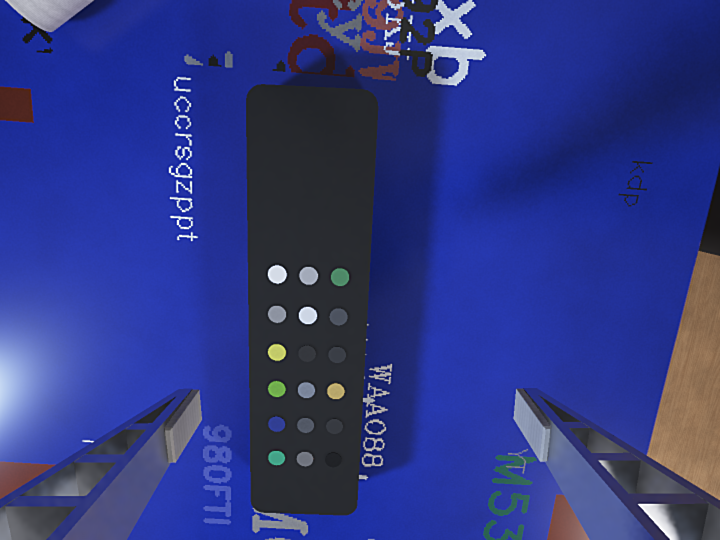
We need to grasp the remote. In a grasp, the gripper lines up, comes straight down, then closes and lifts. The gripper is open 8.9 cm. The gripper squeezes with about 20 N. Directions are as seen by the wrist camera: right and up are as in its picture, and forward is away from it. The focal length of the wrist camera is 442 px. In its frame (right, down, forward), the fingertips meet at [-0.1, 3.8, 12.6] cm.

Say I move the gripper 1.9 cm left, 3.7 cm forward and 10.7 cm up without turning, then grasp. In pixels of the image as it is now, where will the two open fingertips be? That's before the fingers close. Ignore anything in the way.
[185, 82] and [427, 82]

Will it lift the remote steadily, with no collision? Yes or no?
No

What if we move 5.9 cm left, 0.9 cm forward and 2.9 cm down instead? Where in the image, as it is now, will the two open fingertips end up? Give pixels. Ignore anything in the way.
[17, 490] and [311, 489]

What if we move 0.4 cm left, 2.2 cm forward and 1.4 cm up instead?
[213, 340] and [479, 340]

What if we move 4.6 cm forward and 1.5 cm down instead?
[243, 406] and [473, 405]
